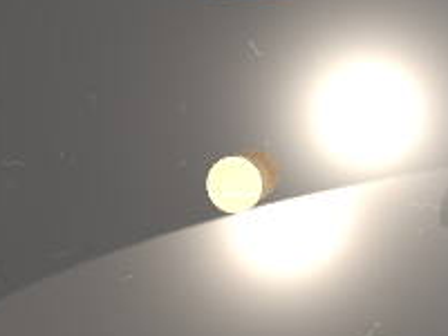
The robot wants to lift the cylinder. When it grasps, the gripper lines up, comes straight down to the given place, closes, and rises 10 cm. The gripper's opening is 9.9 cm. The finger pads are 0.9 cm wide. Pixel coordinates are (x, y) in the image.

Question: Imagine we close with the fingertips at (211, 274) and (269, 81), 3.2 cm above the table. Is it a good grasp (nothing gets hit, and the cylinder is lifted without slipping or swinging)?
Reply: Yes
